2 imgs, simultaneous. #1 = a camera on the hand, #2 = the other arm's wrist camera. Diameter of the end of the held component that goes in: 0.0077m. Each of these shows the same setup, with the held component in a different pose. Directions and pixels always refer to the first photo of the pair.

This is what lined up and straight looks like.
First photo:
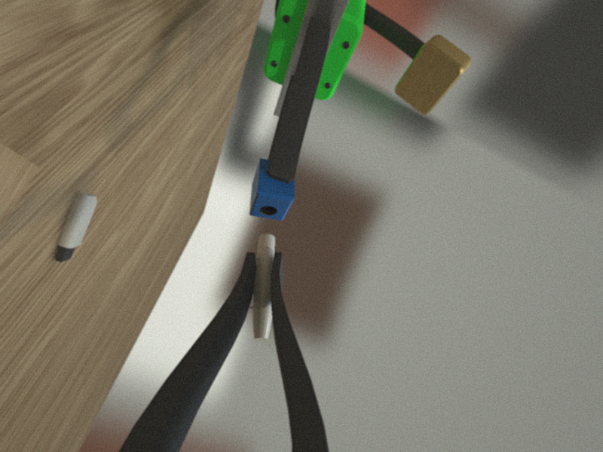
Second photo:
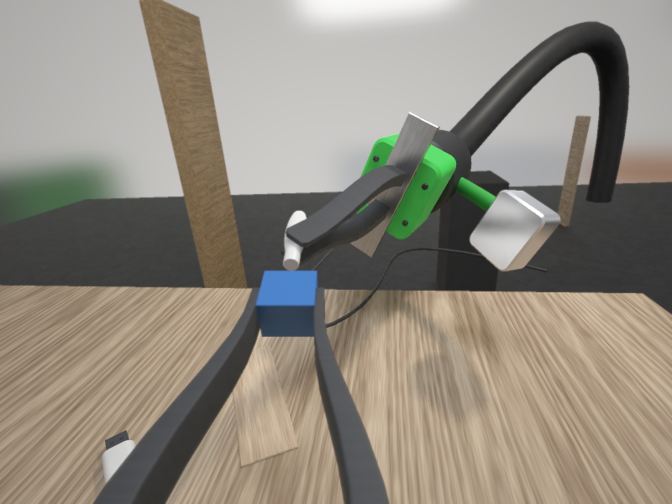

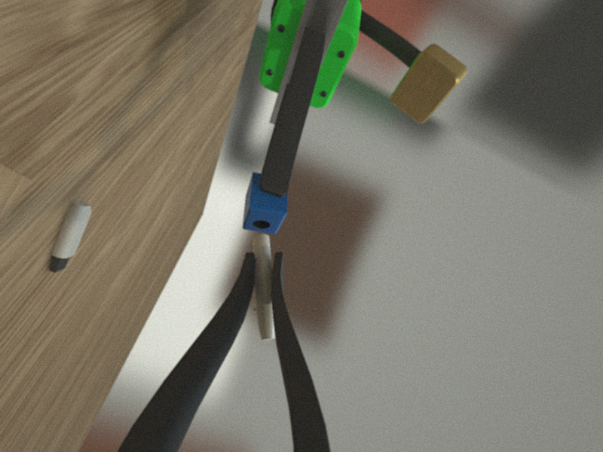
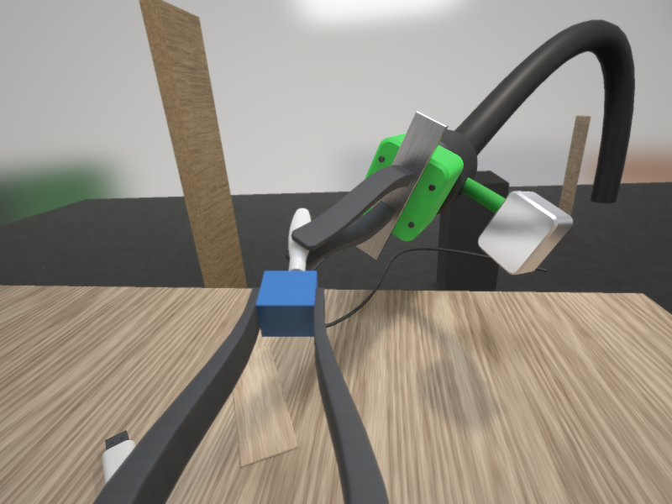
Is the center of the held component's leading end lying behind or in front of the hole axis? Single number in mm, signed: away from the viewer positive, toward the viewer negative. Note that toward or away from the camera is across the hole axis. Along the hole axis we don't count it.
-3
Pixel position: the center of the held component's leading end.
(261, 237)
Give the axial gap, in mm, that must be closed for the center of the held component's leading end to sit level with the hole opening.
9 mm

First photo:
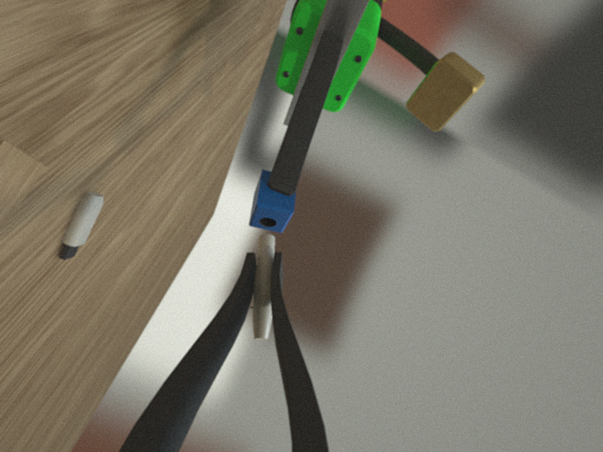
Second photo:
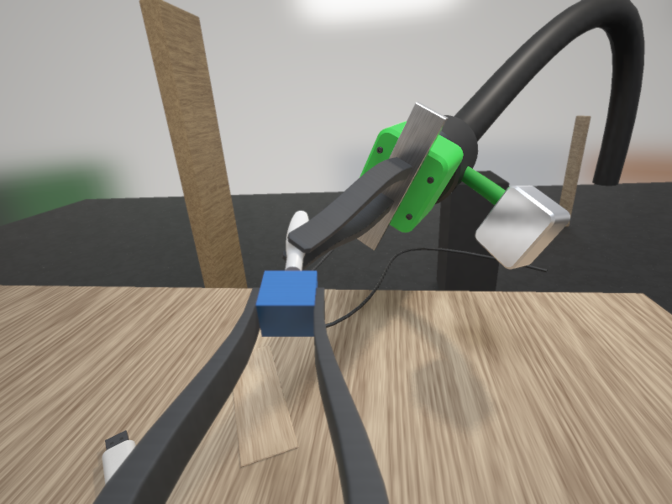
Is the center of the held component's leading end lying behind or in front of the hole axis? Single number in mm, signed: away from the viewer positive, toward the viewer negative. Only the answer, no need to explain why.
-2
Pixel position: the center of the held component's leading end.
(266, 237)
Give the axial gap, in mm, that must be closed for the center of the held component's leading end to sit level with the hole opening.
9 mm

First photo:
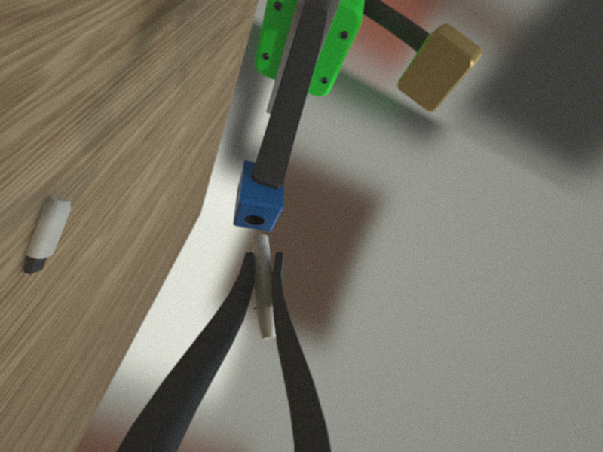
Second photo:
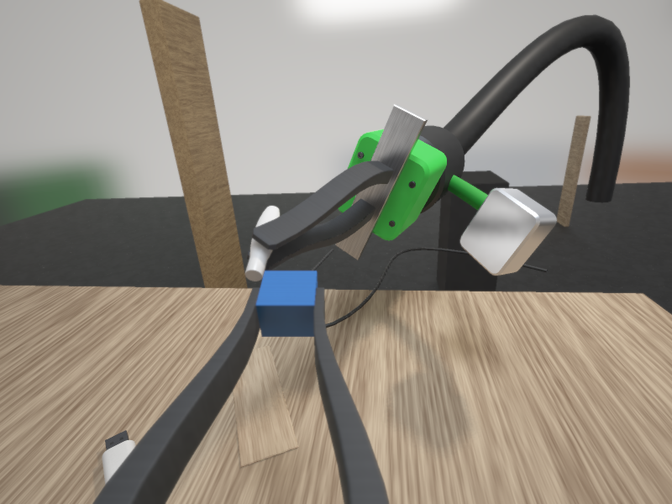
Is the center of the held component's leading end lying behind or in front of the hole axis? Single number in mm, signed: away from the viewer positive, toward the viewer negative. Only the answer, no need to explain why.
15
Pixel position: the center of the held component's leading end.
(260, 237)
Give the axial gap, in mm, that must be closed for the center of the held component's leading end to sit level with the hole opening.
1 mm

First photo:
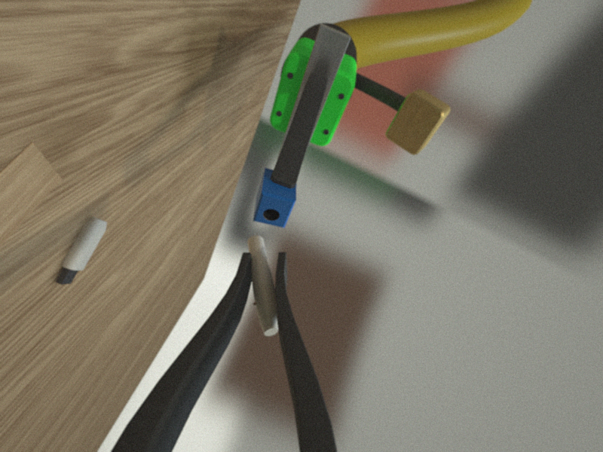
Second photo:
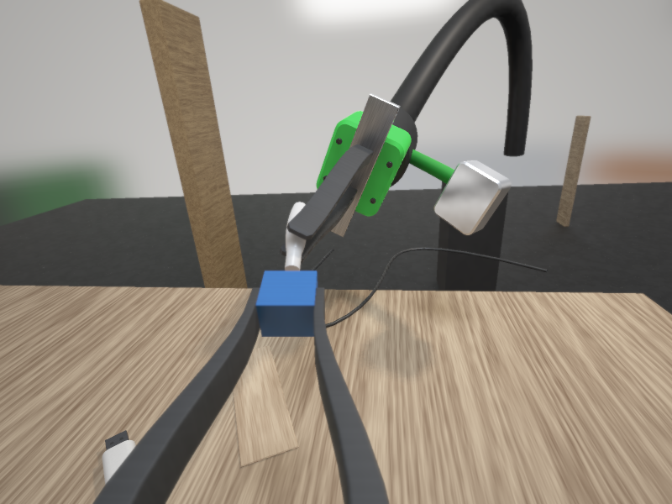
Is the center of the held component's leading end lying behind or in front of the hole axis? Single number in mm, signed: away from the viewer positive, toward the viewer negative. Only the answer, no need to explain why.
-1
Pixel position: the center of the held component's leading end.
(255, 240)
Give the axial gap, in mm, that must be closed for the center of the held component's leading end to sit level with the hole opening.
19 mm

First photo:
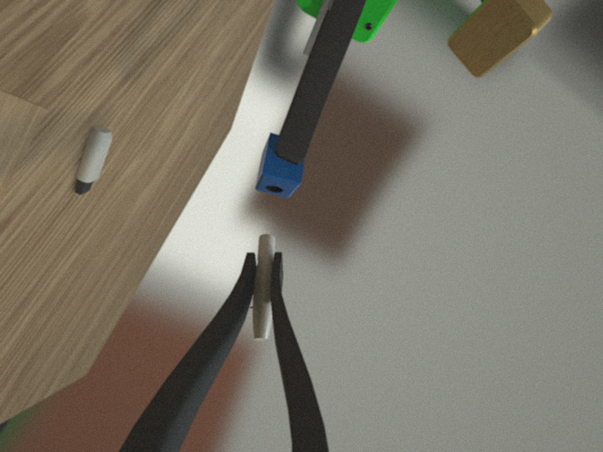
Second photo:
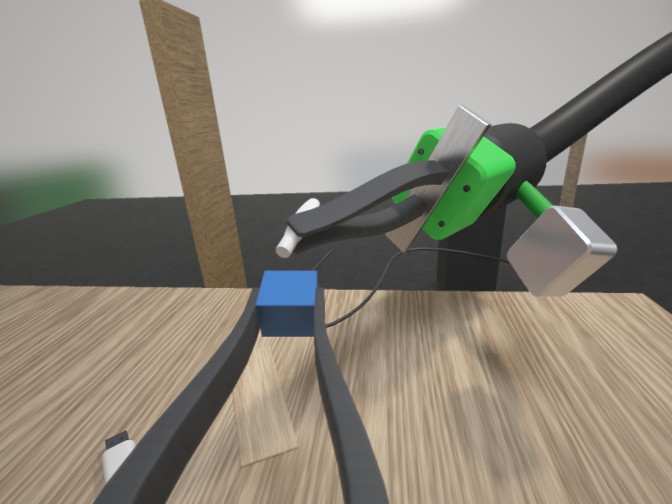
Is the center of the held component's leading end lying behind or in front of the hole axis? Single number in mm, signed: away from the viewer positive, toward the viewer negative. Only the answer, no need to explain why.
5
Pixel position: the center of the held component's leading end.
(266, 237)
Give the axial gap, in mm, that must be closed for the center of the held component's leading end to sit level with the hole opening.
23 mm
